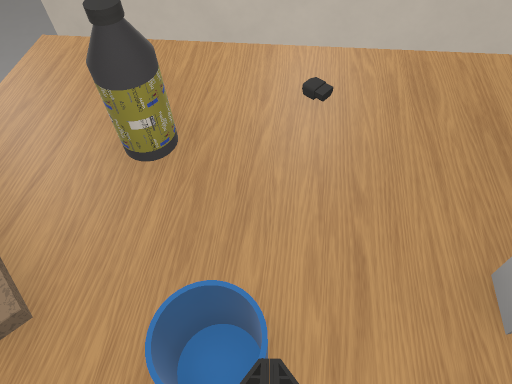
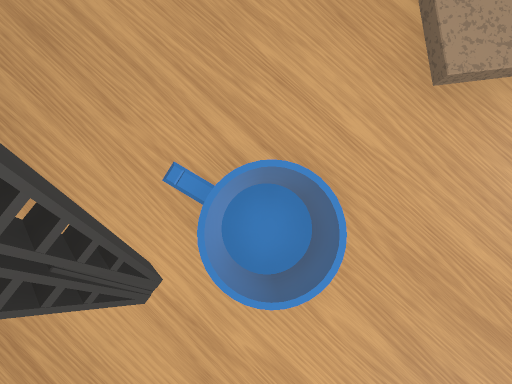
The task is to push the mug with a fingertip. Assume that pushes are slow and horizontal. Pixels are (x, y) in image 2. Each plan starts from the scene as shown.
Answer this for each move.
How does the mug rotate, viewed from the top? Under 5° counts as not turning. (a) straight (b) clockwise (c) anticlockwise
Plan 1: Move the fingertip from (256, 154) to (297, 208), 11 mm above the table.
b
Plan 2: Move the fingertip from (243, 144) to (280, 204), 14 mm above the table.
b
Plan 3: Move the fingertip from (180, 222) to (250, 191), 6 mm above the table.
b
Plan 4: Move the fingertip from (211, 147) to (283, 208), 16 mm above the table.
b
